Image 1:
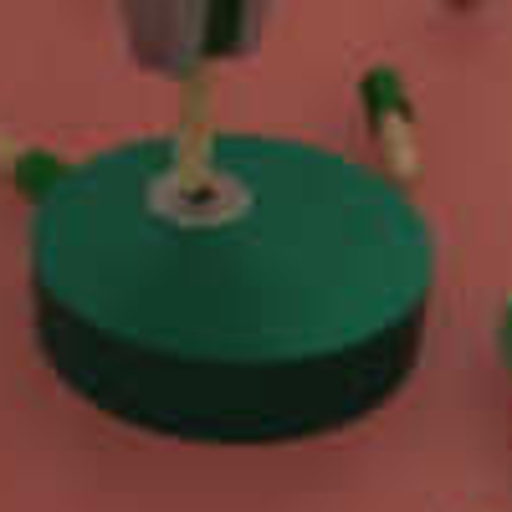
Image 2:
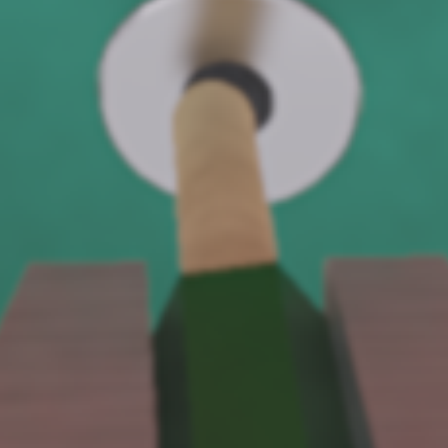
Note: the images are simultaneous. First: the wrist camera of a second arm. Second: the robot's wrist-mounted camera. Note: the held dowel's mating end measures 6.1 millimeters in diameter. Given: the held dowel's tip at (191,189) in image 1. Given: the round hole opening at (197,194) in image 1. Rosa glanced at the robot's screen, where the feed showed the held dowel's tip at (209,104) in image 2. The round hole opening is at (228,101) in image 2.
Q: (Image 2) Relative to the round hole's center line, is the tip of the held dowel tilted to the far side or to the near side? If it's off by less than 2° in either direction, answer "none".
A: Far side
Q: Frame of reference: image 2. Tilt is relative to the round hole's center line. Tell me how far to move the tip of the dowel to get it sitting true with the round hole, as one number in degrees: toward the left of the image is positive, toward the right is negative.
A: -6°
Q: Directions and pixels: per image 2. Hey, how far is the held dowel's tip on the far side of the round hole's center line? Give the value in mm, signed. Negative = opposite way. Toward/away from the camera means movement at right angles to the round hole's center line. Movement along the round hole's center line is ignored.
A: -0.5
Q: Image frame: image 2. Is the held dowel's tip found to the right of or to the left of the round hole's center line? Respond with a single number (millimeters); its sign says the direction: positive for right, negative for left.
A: -1.3
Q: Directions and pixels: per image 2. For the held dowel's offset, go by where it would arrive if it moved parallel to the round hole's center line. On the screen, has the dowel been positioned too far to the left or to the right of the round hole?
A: It has been positioned too far to the left.
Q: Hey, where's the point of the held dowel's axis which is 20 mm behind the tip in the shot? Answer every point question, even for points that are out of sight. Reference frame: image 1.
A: (195,94)
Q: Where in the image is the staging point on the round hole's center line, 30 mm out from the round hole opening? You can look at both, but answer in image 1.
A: (203,57)
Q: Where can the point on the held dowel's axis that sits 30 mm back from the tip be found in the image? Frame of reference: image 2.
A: (240,351)
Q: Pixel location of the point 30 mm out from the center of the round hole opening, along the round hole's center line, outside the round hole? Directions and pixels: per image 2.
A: (206,380)
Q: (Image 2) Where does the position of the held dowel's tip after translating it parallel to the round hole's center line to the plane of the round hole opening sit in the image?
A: (210,93)
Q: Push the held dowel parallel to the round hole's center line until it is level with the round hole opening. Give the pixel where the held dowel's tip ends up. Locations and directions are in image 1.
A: (191,195)
